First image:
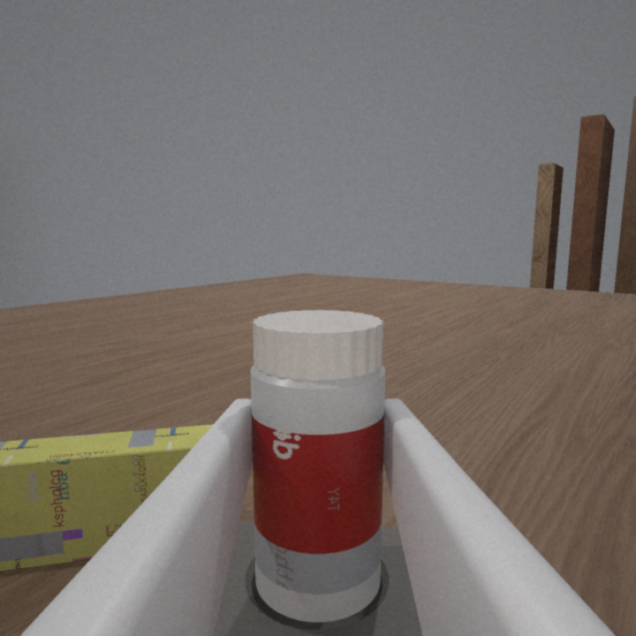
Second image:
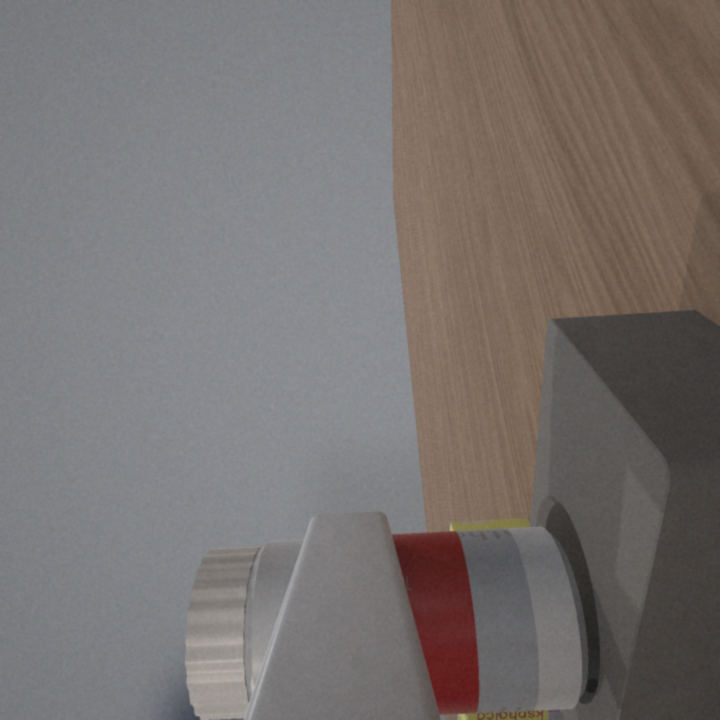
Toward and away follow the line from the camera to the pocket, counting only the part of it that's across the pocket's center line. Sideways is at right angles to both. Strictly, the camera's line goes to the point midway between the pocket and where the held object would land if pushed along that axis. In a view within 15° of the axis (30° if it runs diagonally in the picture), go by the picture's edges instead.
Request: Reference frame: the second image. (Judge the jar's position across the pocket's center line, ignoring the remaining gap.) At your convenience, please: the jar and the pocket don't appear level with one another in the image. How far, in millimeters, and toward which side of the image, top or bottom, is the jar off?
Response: Toward the bottom, 4.0 mm
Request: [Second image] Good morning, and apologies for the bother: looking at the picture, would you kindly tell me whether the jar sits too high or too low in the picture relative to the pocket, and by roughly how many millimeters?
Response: Too low, by 4.0 mm
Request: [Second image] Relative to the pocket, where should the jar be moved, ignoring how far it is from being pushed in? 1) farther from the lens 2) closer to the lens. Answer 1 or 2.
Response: 1
